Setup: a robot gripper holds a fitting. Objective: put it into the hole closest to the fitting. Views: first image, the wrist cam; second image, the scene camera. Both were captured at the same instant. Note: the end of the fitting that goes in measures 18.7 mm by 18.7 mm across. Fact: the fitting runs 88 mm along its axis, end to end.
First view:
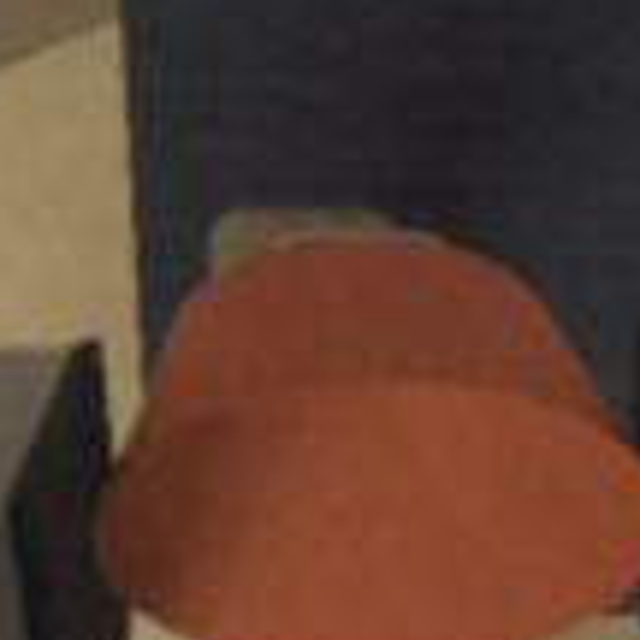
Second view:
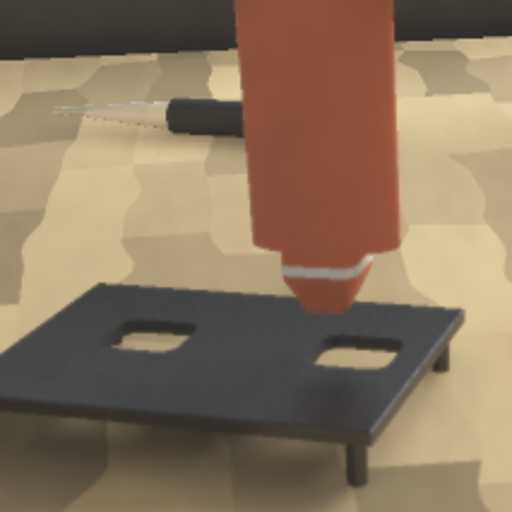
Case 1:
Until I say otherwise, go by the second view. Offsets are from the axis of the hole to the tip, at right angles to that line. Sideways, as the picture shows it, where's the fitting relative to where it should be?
Too far left
